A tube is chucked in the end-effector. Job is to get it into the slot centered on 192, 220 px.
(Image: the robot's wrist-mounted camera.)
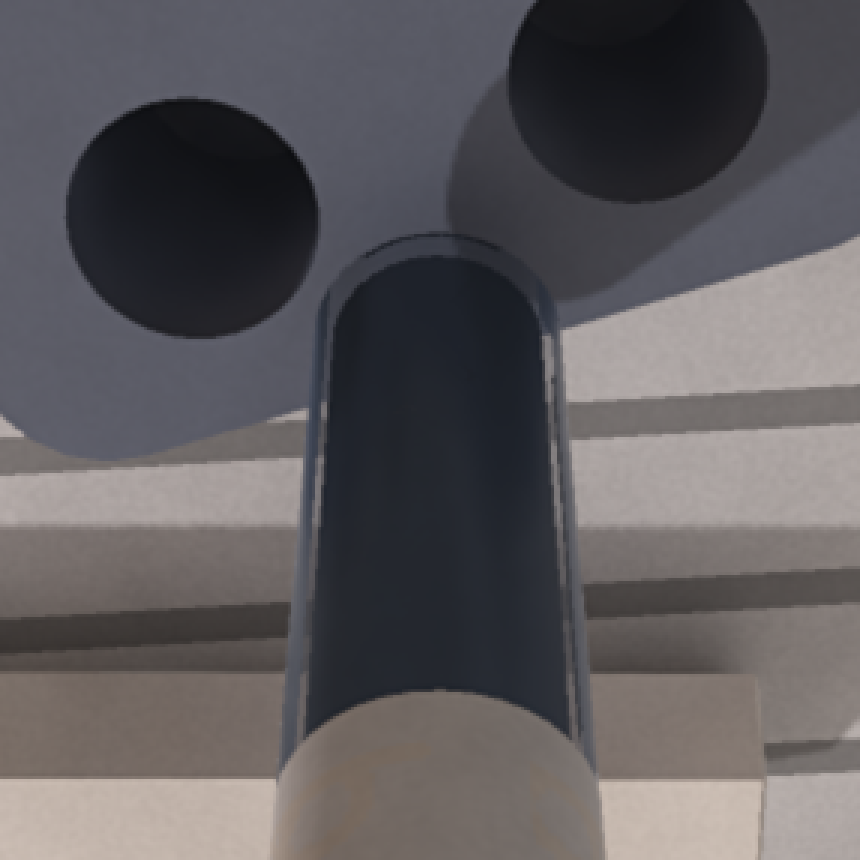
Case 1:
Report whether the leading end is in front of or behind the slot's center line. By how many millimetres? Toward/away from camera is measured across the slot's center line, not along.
behind, 2.3 mm

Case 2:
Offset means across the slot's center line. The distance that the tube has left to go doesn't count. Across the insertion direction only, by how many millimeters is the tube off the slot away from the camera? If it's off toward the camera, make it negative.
+2.3 mm

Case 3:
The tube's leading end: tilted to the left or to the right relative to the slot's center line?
left

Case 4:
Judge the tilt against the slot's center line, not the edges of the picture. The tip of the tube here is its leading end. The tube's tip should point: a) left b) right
b

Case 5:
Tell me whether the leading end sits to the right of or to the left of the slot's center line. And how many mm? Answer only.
right, 17.9 mm

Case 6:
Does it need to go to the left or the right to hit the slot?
left

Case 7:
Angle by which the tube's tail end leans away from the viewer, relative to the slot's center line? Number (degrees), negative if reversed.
10

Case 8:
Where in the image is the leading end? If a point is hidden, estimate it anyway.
(437, 332)

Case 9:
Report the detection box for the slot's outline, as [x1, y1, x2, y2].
[65, 97, 319, 338]

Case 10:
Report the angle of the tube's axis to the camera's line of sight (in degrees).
32°

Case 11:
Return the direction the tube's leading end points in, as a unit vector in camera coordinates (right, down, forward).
[0.00, -0.57, 0.82]

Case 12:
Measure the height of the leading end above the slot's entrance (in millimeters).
8.1 mm

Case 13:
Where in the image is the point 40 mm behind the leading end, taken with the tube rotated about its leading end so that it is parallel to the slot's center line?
(434, 620)

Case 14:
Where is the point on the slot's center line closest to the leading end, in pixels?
(180, 260)

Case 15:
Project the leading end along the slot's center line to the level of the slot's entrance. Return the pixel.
(438, 290)

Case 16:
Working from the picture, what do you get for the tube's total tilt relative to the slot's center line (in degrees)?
10°
